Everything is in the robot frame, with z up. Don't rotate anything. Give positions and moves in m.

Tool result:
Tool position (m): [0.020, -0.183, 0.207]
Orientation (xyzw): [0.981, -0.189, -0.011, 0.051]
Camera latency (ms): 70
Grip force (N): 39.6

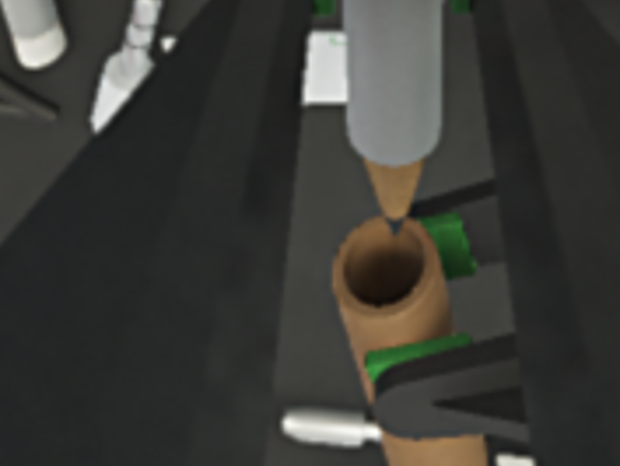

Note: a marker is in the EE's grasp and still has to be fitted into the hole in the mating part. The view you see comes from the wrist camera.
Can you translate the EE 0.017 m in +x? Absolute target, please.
[0.037, -0.183, 0.207]
